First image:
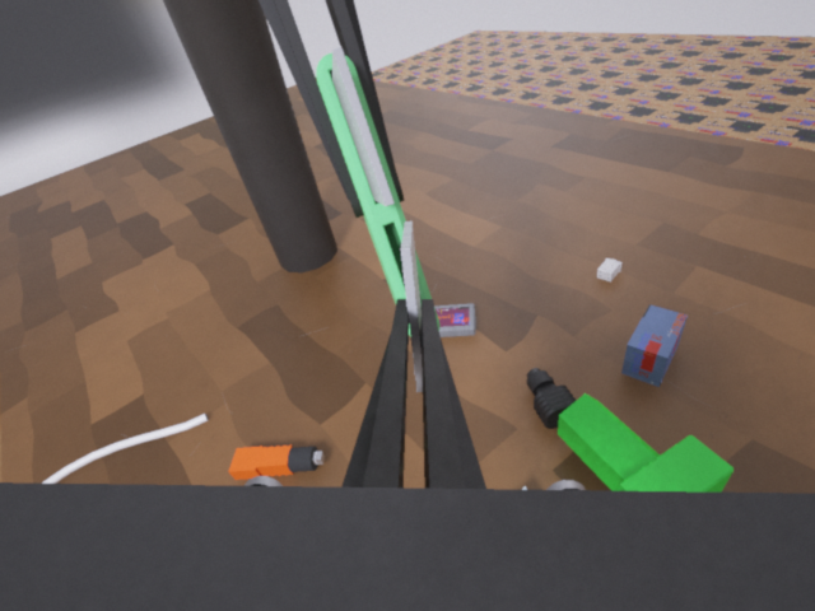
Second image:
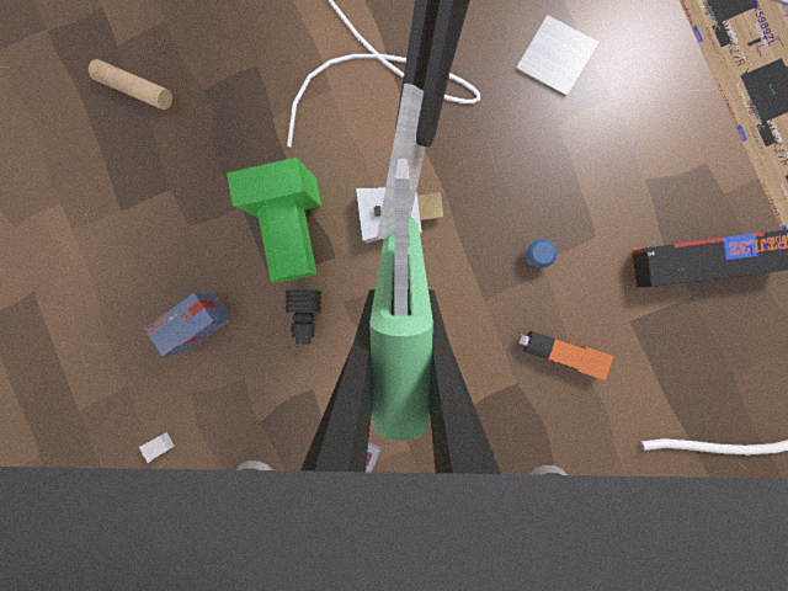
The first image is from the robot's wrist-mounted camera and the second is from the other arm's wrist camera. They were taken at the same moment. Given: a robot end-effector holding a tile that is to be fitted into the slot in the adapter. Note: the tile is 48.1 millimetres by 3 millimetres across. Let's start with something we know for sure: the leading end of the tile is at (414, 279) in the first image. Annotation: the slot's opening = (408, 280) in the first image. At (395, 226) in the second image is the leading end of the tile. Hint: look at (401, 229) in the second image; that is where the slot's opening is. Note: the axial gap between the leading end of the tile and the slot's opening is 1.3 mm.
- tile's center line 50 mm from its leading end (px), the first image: (413, 324)
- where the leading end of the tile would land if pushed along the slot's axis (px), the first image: (413, 278)
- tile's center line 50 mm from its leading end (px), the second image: (421, 93)
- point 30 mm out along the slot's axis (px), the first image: (422, 299)
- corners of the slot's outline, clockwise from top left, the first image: (383, 225), (394, 221), (431, 330), (421, 334)
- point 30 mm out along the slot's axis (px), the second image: (402, 152)
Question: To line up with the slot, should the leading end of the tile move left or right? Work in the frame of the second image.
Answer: right
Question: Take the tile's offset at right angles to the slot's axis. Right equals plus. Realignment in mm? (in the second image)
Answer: 2.5 mm
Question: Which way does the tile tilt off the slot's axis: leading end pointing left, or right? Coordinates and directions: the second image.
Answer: left
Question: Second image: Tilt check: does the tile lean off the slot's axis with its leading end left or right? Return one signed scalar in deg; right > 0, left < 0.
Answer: -11
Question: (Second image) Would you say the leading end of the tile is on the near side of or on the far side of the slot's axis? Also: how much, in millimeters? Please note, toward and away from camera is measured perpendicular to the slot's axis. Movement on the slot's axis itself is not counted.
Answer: near side, 0.1 mm
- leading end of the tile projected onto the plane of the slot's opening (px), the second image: (395, 229)
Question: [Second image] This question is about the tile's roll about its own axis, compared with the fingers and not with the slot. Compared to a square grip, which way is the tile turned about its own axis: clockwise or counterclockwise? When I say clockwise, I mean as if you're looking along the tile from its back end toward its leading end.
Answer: counterclockwise
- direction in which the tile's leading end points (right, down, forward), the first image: [0.02, -0.34, 0.94]
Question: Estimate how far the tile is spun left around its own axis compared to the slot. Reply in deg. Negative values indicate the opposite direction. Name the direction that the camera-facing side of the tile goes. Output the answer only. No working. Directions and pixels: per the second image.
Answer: +12
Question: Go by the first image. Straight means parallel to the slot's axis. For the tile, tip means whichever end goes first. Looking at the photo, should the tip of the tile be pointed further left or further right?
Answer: It should be pointed further left.
